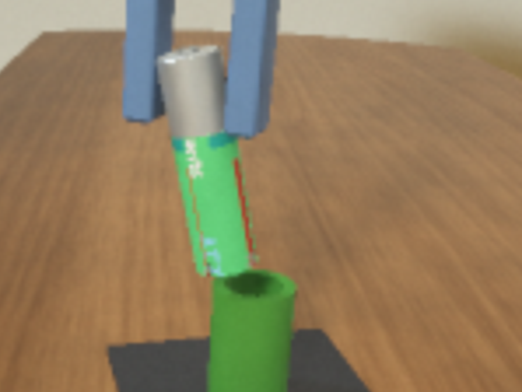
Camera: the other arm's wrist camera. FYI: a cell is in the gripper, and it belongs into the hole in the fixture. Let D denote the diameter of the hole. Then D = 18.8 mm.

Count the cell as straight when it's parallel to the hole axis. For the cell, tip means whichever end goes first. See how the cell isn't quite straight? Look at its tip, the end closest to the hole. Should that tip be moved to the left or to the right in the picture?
Left
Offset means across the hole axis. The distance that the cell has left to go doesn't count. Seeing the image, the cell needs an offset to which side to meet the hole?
The right
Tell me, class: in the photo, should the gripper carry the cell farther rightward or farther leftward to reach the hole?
It should carry it farther rightward.
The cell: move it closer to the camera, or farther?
Farther
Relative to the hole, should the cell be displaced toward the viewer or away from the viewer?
Away from the viewer
